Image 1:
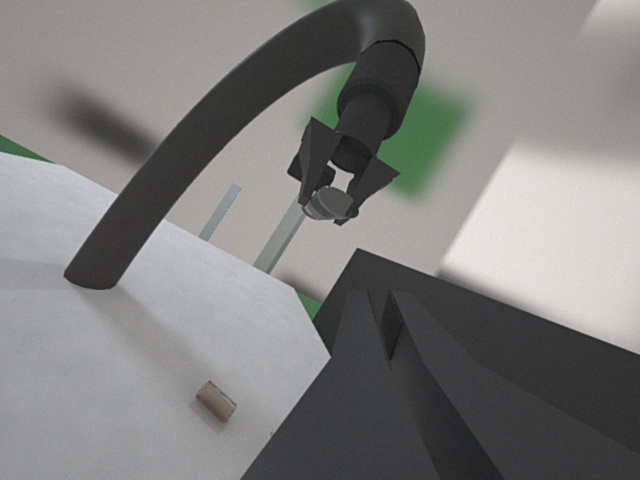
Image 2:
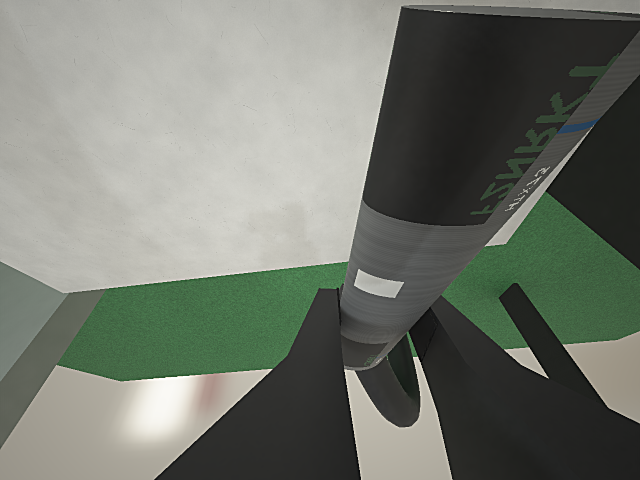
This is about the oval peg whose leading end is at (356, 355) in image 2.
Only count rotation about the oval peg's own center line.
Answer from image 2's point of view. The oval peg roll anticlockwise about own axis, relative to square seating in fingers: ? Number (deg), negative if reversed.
4

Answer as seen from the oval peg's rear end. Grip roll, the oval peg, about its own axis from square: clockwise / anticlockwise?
anticlockwise

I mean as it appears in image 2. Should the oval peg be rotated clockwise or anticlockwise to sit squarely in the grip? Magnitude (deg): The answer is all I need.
4° clockwise

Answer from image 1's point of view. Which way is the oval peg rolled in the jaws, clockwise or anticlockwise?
clockwise

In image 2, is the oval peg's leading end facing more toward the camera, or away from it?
away
